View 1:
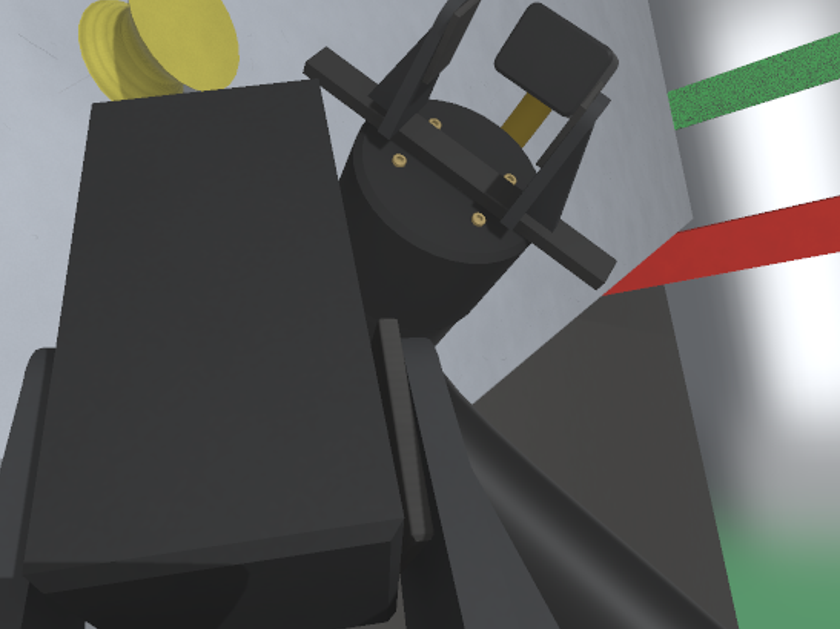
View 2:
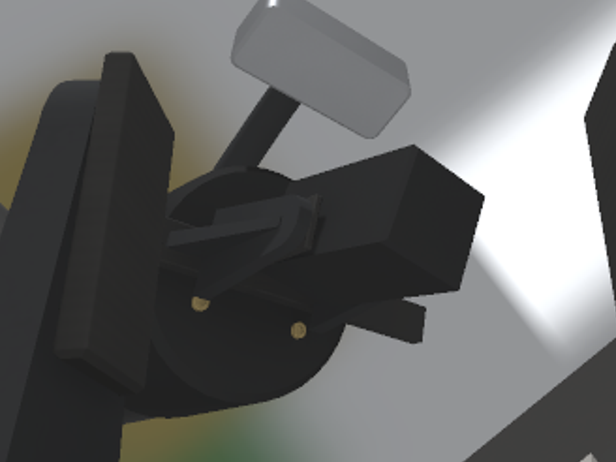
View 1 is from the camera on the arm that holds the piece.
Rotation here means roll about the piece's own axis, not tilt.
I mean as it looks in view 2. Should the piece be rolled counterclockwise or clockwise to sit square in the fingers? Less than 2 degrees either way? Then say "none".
counterclockwise
